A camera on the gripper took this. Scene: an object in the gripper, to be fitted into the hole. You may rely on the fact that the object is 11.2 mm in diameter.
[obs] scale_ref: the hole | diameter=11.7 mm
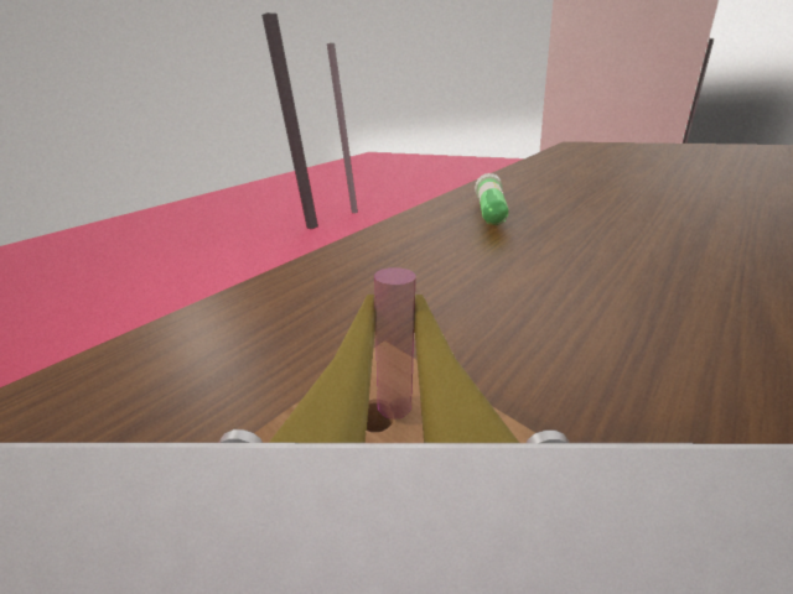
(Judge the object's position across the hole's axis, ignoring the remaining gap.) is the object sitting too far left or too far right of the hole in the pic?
too far right
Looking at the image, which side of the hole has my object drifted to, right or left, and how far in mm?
Right, 6 mm
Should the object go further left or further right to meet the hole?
left
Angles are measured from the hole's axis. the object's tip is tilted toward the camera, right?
yes
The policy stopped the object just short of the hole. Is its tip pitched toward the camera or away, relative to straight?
Its tip is pitched toward the camera.
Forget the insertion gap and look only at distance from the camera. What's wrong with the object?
Too far from the camera.
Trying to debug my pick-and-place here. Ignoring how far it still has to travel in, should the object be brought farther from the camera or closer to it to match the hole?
Closer
